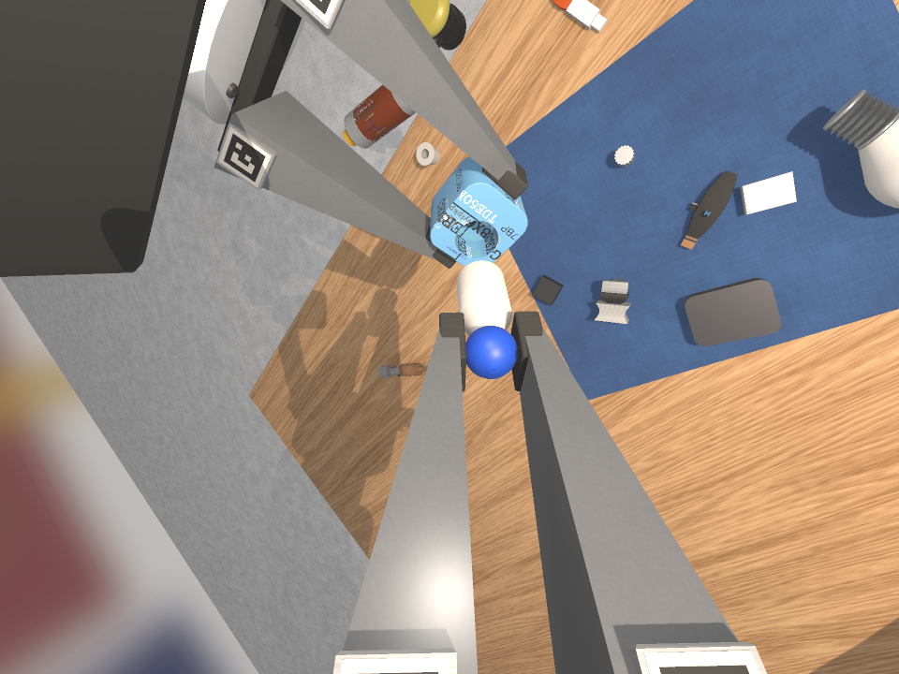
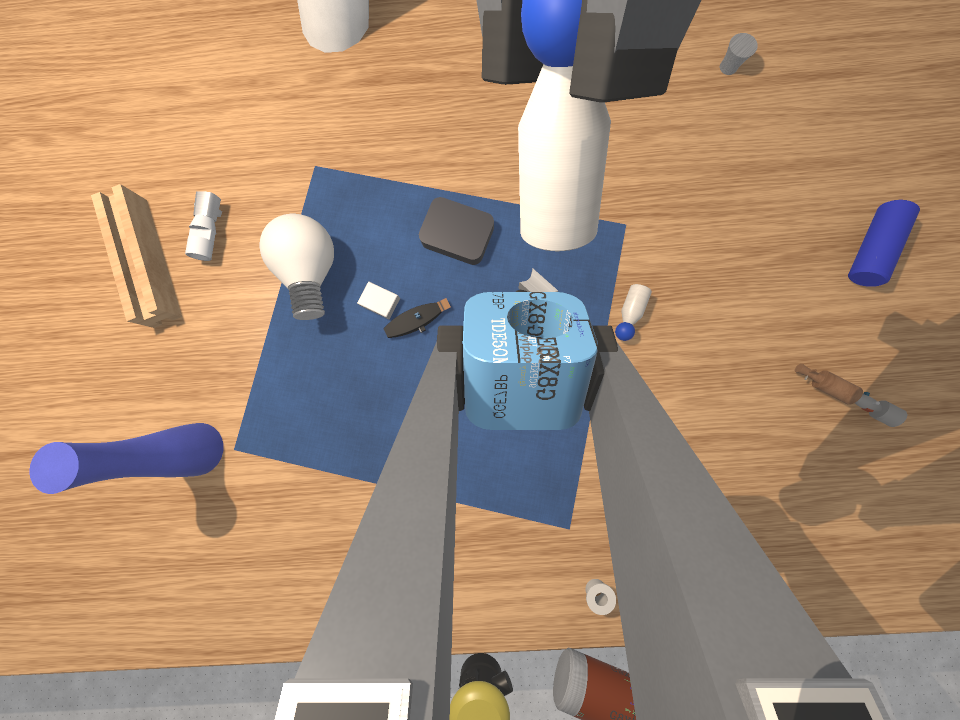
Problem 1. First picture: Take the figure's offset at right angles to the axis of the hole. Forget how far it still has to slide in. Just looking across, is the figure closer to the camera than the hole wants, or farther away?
farther away
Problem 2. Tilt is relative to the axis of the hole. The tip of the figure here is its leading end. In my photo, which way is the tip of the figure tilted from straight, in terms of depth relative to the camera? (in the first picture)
Away from the camera
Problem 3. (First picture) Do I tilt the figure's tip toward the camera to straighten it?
Yes.
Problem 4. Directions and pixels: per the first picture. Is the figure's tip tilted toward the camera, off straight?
No.
